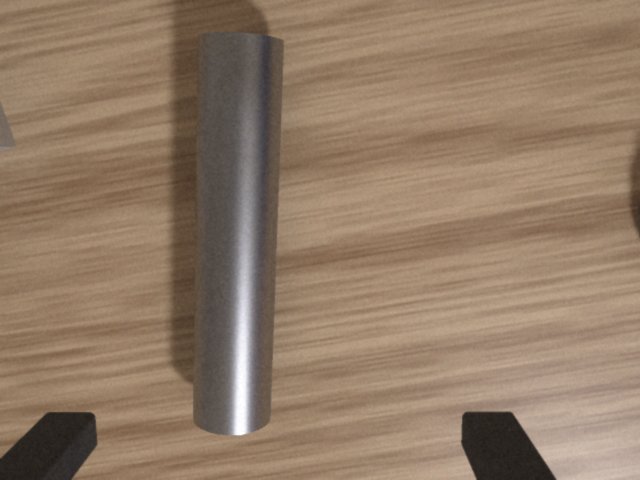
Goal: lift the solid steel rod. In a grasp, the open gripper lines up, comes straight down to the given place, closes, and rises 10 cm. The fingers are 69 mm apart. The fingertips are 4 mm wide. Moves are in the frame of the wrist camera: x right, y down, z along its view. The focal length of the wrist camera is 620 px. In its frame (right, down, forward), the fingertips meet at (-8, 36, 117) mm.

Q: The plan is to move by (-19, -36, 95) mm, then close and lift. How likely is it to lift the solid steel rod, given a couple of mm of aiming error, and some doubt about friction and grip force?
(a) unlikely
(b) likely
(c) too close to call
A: b

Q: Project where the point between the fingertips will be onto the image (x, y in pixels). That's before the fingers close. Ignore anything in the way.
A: (241, 239)

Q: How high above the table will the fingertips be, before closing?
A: 11 mm

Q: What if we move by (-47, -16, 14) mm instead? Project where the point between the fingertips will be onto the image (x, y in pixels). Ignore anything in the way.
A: (59, 335)

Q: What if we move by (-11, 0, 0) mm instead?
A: (219, 429)

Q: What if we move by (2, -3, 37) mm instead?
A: (296, 373)

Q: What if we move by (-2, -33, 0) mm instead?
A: (268, 257)
